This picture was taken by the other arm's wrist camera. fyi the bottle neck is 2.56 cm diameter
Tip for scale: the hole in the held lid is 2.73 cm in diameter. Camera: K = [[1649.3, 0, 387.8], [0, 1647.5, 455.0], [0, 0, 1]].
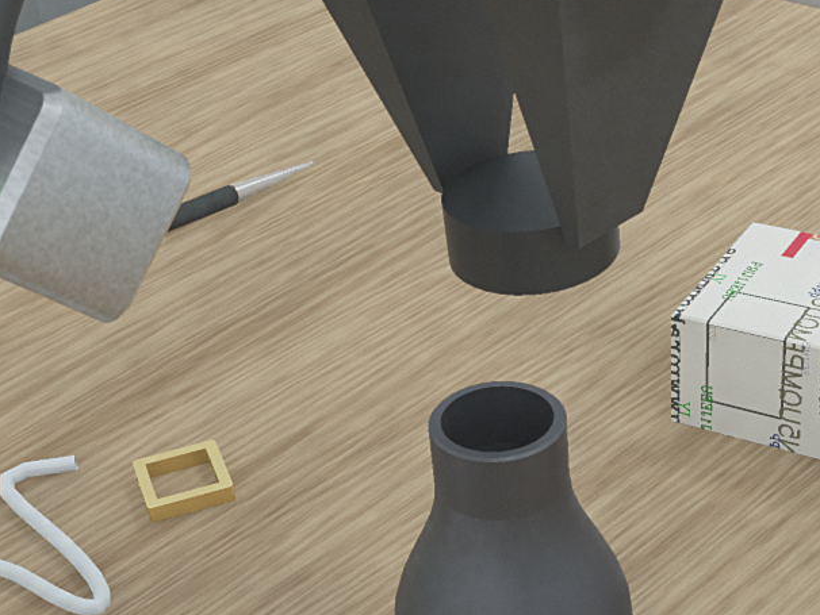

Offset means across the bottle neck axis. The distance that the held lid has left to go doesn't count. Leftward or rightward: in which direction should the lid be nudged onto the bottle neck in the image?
Leftward

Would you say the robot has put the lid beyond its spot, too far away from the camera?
Yes

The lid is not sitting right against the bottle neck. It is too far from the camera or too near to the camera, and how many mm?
Too far from the camera, by 8.5 mm.

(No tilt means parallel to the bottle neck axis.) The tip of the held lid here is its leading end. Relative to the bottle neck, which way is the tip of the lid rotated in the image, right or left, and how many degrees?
Right, 2 degrees
